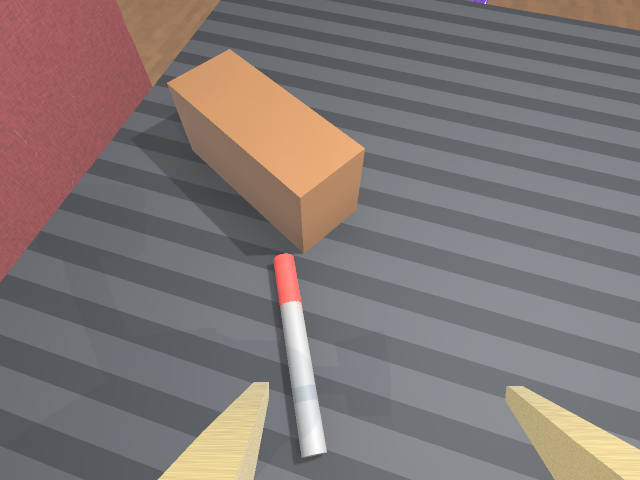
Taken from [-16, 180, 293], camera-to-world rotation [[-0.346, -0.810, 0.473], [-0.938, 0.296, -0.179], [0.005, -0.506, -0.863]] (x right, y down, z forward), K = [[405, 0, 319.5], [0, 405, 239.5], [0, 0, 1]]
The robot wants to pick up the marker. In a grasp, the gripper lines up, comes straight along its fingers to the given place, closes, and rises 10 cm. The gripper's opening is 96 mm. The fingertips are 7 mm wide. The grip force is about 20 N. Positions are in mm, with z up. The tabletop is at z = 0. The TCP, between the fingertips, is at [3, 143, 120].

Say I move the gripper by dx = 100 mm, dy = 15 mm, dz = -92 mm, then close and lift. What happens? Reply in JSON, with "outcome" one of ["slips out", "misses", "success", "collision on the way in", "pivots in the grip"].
{"outcome": "misses"}

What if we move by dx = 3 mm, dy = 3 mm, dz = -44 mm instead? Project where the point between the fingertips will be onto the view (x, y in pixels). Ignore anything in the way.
[366, 402]

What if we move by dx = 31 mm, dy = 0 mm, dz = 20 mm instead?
[361, 303]
